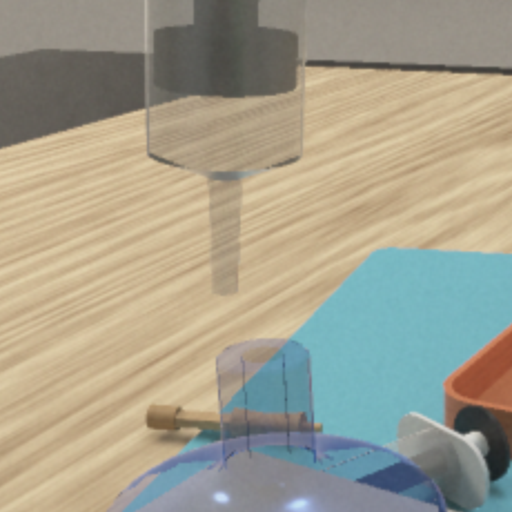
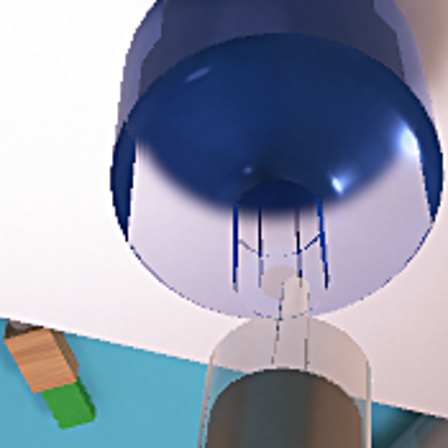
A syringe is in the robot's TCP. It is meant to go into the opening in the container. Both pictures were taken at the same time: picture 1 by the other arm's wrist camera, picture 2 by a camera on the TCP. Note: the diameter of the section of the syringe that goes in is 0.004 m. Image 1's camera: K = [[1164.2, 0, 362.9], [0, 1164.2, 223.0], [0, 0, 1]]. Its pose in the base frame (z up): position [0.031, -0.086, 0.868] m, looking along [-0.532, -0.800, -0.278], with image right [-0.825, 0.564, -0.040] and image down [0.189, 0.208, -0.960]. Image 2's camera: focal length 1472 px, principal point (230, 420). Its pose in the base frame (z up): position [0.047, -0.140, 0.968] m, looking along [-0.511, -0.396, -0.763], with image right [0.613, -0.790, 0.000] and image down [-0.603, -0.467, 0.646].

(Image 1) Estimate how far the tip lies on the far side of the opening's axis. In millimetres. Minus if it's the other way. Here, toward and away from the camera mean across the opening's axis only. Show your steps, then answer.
Image 1: tip at (224, 291), opening at (262, 354)
Image 2: tip at (295, 287), opening at (281, 282)
Let g be the gap along the axis, d the offset away from image 1's camera, and s the offset to the right in image 1
s ≈ -4.2 mm
In image 1 it looks 8.2 mm out along the axis: 0.93 g + 0.38 d + 0.01 s = 8.2
In image 2 it looks 0.7 mm out along the axis: 0.57 g + 0.76 d + 0.3 s = 0.7
Solving: g = 11.3 mm, d = -5.9 mm
Answer: -5.9
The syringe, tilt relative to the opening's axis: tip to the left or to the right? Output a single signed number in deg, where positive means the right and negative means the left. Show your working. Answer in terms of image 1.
Tip at (224, 291)
30 mm back along its center line: (226, 48)
If it were straight, that would be at (205, 48)
The difference has a component of 20.4 px to the right
At about 8.64 px/mm, that's 20.4 / 8.64 = 2.4 mm
Its rear end leans asin(2.4 / 30) = 5° that way, so its tip points to the left
Answer: -5
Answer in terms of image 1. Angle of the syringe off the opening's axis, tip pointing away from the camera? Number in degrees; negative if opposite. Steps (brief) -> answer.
If it were straight, the syringe would be seen about 71° from end-on
It's seen about 70° from end-on
Its rear end leans 71 - 70 = 1° nearer to the camera, so its tip points further from the camera
Answer: +1
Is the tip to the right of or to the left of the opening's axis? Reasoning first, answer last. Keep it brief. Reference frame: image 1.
Tip at (224, 291), opening at (262, 354)
Gap along the axis ≈ 11.3 mm
Pushed straight in, it lands at (231, 375)
Its miss has a component of 33.0 px to the left
Scale that way ≈ 7.79 px/mm
Offset = 33.0 / 7.79 = 4.2 mm
Answer: Left
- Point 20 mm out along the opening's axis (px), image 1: (252, 208)
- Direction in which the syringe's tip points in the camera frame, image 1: [-0.04, 0.96, 0.28]
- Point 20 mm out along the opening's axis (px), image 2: (285, 377)
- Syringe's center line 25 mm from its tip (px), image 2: (285, 422)
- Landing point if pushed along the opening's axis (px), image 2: (292, 236)
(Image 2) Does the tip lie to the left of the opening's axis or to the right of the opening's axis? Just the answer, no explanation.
Right
